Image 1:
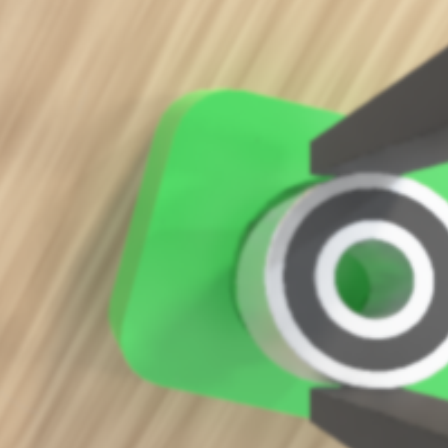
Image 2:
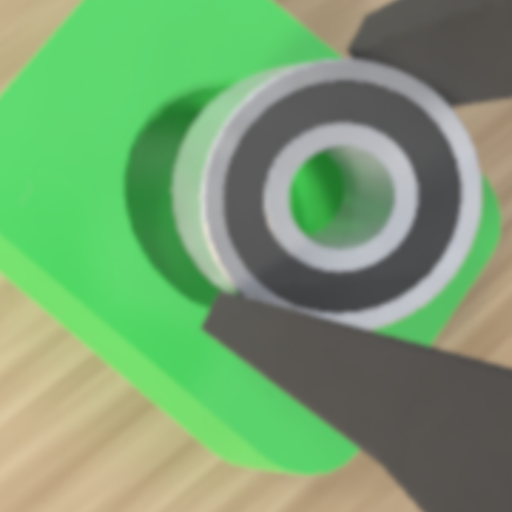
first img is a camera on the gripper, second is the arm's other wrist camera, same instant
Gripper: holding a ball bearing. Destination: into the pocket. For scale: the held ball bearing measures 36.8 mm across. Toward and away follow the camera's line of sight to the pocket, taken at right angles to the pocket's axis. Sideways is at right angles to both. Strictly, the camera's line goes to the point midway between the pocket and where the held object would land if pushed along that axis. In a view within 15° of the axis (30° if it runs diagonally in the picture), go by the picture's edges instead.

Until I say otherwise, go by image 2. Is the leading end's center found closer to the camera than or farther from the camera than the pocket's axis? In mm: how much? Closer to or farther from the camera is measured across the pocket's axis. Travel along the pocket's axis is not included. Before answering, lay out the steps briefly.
Image 2: leading end at [297, 190], pocket at [242, 195]
Image 1: leading end at [333, 286], pocket at [325, 273]
Let g be the gap along the axis, d the offset away from image 2's camera, and s the offset downward in image 2
s ≈ 2.6 mm
In image 2 it looks 7.2 mm out along the axis: 0.47 g + 0.88 d - 0.01 s = 7.2
In image 1 it looks 2.4 mm out along the axis: 0.43 g - 0.18 d - 0.88 s = 2.4
Solving: g = 11.7 mm, d = 2.0 mm
=> Farther, 2.0 mm
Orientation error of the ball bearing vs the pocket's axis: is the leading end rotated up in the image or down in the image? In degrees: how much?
Up, 11°
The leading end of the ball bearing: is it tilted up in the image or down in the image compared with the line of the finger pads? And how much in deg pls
Up, 5°
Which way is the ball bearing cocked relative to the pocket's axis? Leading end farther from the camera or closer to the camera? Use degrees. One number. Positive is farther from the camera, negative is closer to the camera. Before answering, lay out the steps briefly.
Leading end at [297, 190]
10 mm back along its center line: [323, 194]
If it were straight, that would be at [333, 174]
The difference has a component of 15.8 px closer to the camera
At about 6.55 px/mm, that's 15.8 / 6.55 = 2.4 mm
Its rear end leans asin(2.4 / 10) = 14° that way, so its leading end points farther from the camera
=> 14
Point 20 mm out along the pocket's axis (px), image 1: [370, 298]
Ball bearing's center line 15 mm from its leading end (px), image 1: [371, 279]
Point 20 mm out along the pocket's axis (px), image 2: [306, 166]
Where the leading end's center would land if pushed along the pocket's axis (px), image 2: [260, 205]
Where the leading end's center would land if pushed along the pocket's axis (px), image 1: [309, 272]
